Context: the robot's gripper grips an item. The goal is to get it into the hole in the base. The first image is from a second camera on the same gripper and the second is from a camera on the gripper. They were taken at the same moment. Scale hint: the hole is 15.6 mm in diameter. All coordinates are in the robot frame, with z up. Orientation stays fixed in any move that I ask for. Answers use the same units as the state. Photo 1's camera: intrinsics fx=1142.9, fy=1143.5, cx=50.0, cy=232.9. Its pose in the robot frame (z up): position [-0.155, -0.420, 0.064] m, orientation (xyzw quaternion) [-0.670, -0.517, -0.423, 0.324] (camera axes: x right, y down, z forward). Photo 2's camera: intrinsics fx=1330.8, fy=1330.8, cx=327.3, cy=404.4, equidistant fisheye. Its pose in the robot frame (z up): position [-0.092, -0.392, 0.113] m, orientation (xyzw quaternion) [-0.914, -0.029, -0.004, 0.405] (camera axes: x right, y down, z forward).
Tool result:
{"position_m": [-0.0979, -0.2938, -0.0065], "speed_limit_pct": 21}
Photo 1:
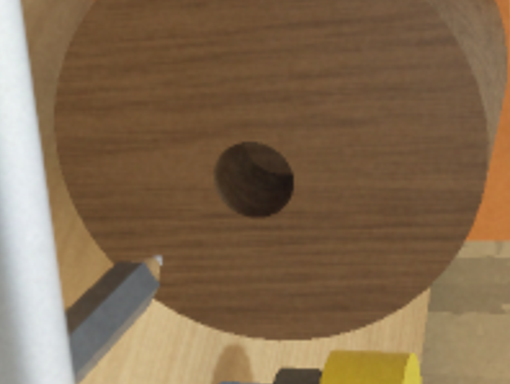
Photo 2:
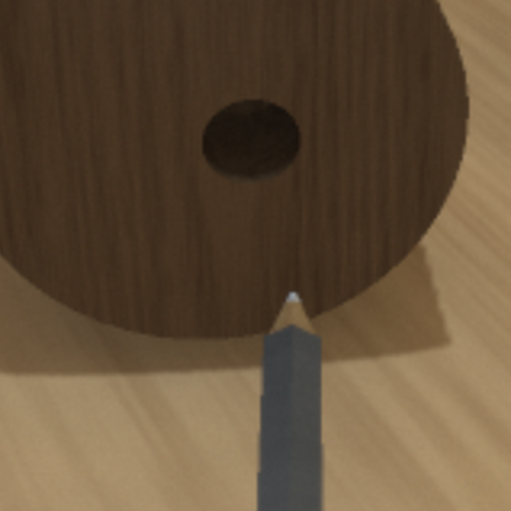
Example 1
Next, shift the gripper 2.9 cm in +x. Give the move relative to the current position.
[0.0290, 0.0000, 0.0000]
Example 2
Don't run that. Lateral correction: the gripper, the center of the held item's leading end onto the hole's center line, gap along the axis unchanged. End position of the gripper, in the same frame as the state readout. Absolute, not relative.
[-0.1021, -0.2945, 0.0046]
